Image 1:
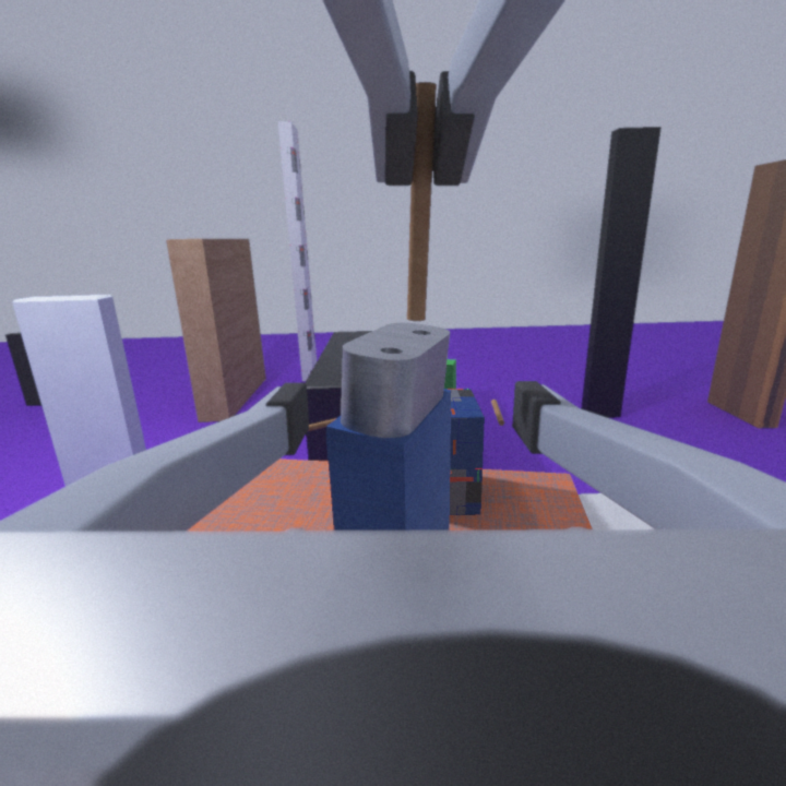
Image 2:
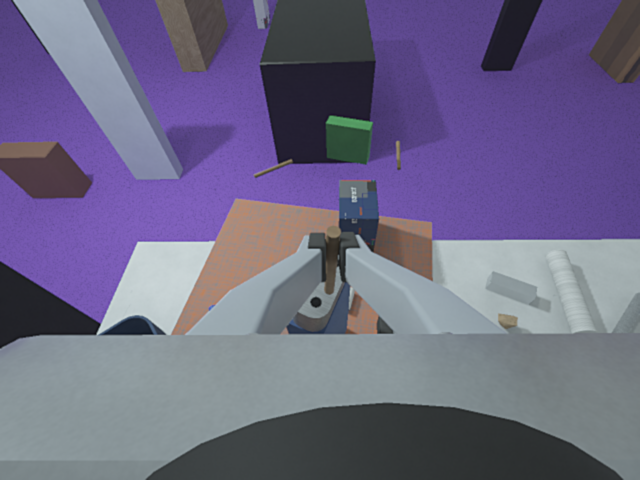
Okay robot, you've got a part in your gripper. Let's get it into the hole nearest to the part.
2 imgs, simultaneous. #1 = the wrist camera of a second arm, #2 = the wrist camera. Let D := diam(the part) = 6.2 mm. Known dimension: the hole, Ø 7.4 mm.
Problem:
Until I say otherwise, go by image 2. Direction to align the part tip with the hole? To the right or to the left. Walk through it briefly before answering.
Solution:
Tip at [329, 290], hole at [316, 302]
Gap along the axis ≈ 10.0 mm
Pushed straight in, it lands at [327, 296]
Its miss has a component of 11.0 px to the right
Scale that way ≈ 1.6 px/mm
Offset = 11.0 / 1.6 = 6.9 mm
=> Left
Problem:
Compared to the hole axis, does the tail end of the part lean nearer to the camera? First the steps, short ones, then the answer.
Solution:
If it were straight, the part would be seen about 25° from end-on
It's seen about 23° from end-on
Its tail end leans 25 - 23 = 2° nearer to the camera, so its tip points further from the camera
=> Yes
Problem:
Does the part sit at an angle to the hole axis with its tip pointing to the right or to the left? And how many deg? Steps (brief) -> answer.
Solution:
Tip at [329, 290]
50 mm back along its center line: [332, 248]
If it were straight, that would be at [337, 245]
The difference has a component of 4.5 px to the left
At about 2.13 px/mm, that's 4.5 / 2.13 = 2.1 mm
Its tail end leans asin(2.1 / 50) = 2° that way, so its tip points to the right
=> 2° right
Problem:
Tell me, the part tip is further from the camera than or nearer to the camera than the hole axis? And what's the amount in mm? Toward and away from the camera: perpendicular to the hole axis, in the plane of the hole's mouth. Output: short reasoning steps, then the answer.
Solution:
Image 2: tip at [329, 290], hole at [316, 302]
Image 1: tip at [416, 319], hole at [391, 350]
Let g be the gap along the axis, d the offset away from image 2's camera, and s the offset to the right in image 2
s ≈ 6.9 mm
In image 2 it looks 8.0 mm out along the axis: 0.39 g + 0.92 d - 0.04 s = 8.0
In image 1 it looks 10.8 mm out along the axis: 0.96 g + 0.27 d - 0.02 s = 10.8
Solving: g = 10.1 mm, d = 4.7 mm
=> 4.7 mm further
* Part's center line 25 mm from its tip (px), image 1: [419, 238]
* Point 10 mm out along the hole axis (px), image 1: [393, 320]
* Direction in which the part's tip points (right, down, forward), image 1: [-0.02, 0.92, 0.39]
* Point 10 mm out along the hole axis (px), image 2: [316, 295]
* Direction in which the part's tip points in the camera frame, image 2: [0.00, 0.52, 0.85]
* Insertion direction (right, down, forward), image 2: [-0.05, 0.55, 0.83]
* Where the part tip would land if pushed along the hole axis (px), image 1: [413, 348]
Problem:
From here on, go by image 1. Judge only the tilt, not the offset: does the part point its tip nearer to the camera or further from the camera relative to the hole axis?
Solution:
Further
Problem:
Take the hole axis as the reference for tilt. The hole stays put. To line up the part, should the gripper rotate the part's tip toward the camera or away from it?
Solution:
Rotate the tip 2° toward the camera.
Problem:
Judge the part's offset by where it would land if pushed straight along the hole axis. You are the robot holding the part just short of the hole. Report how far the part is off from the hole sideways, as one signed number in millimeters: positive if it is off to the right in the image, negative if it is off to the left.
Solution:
+7.2 mm
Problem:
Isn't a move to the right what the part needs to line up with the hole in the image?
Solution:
No
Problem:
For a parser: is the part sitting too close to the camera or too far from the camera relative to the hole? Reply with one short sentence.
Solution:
It is too far from the camera.
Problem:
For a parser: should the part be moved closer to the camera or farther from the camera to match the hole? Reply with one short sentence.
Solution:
It should be moved closer to the camera.
